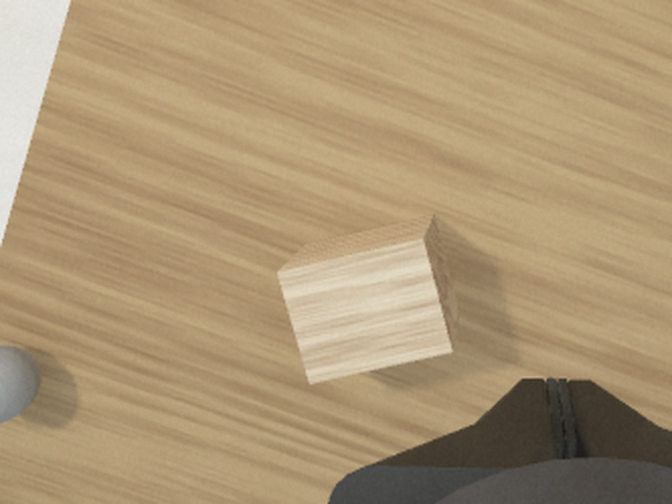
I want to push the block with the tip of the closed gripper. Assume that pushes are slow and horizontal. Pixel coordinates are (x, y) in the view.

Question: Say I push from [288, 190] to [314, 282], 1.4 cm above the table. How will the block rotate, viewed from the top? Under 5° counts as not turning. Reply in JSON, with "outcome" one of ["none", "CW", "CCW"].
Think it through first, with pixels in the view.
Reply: In the view, it goes mostly down.
The center of mass is at [375, 294]. Projected to the push's height, it's at [378, 288].
The push's line passes left of the center of mass.
Pushing down, left of the center of mass, turns it counterclockwise.
Answer: {"outcome": "CCW"}
